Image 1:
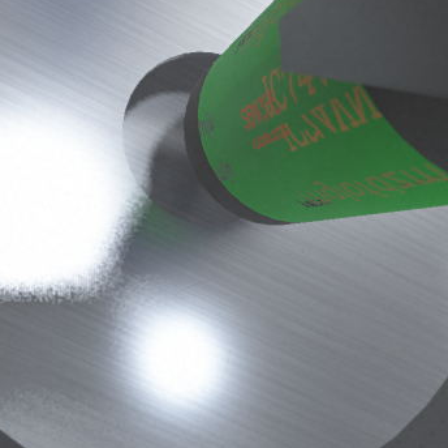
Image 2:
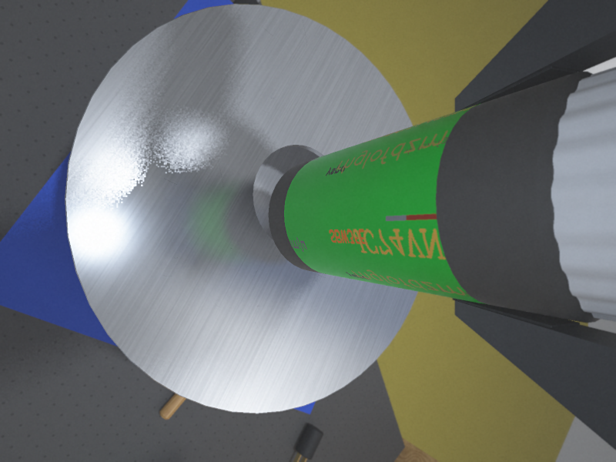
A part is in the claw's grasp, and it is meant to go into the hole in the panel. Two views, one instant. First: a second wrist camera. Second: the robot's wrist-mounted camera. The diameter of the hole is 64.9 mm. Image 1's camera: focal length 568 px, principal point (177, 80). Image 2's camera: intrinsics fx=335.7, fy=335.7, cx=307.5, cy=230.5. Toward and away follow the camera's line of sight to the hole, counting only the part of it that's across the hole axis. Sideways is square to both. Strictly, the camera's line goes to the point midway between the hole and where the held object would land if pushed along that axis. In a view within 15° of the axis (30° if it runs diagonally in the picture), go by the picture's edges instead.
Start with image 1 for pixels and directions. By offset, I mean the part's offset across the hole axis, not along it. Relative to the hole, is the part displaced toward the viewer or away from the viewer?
Away from the viewer
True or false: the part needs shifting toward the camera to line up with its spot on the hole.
True
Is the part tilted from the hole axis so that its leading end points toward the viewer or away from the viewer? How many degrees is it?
0 degrees
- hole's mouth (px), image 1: (209, 134)
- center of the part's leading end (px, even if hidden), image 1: (267, 134)
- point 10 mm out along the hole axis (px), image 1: (217, 128)
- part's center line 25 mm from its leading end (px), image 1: (301, 117)
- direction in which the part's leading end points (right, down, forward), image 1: [-0.25, 0.28, 0.93]
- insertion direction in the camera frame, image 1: [-0.24, 0.29, 0.93]
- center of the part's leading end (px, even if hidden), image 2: (316, 216)
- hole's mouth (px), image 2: (302, 198)
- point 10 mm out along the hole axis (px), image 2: (311, 196)
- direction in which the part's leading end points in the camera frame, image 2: [-0.53, 0.00, 0.85]
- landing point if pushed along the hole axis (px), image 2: (294, 218)
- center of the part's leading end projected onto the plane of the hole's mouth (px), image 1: (242, 147)
